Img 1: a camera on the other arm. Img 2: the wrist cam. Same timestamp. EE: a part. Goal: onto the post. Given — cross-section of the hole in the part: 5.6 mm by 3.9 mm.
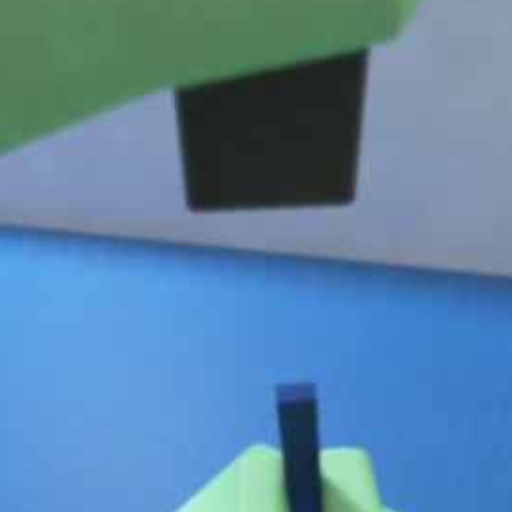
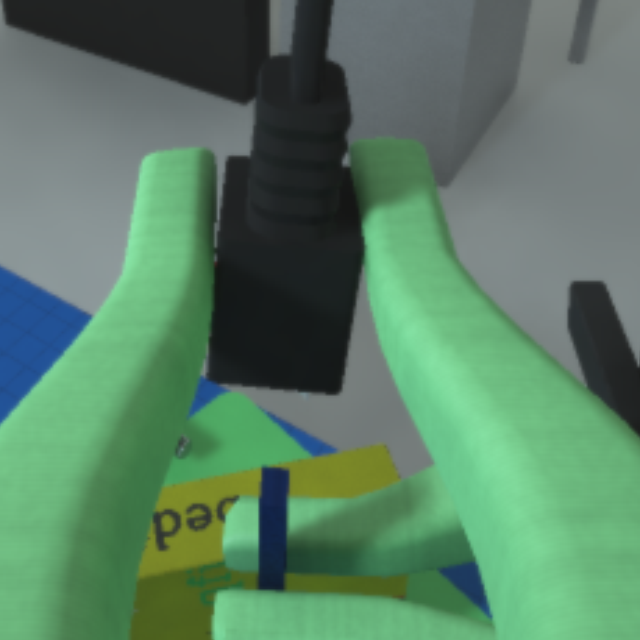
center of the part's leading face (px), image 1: [266, 180]
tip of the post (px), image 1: [295, 391]
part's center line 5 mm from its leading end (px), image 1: [266, 127]
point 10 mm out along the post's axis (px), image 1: [290, 325]
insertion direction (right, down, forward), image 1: [0.10, 0.77, 0.63]
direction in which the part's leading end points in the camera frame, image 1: [0.01, 0.73, 0.69]
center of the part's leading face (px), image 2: [274, 336]
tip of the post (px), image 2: [274, 486]
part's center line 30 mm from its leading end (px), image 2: [303, 89]
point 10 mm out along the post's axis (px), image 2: [275, 432]
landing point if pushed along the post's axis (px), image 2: [270, 494]
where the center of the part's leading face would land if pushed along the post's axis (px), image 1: [287, 390]

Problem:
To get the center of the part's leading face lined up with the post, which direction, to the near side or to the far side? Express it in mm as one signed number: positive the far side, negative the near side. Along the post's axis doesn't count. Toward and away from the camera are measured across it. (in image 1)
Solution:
-0.4

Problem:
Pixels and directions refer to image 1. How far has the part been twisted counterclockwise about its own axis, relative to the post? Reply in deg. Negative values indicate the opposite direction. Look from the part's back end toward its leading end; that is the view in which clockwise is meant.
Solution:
3

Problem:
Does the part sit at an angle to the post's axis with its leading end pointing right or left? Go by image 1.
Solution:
left

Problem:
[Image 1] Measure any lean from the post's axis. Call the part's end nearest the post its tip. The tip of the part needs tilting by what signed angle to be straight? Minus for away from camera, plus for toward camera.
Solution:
+4°

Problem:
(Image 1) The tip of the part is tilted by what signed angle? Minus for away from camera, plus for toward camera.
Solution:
-4°
